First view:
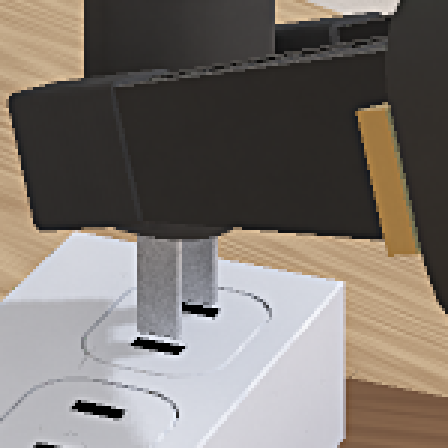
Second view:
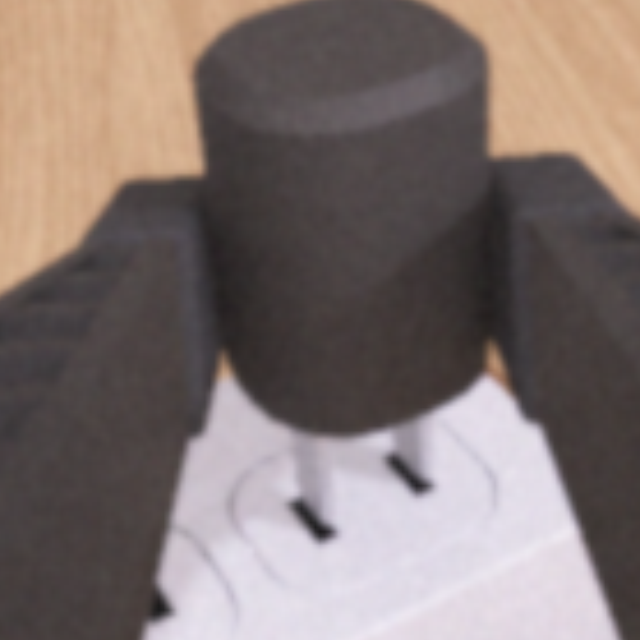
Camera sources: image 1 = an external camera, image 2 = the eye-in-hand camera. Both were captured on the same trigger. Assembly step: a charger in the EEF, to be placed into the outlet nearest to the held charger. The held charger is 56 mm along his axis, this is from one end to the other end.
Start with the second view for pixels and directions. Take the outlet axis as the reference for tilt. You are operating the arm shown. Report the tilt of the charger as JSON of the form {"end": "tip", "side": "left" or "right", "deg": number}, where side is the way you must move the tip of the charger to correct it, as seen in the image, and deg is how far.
{"end": "tip", "side": "right", "deg": 3}

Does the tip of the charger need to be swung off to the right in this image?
Yes.

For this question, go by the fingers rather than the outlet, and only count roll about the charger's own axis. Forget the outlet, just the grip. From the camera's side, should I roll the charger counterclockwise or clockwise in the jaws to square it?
clockwise

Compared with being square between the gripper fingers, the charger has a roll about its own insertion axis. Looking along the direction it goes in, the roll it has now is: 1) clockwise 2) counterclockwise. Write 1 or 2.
2

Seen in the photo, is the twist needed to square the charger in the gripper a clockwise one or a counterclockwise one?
It's a clockwise twist.

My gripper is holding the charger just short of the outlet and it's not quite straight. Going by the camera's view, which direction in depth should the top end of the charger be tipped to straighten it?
Toward the camera

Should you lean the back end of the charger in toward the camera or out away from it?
toward
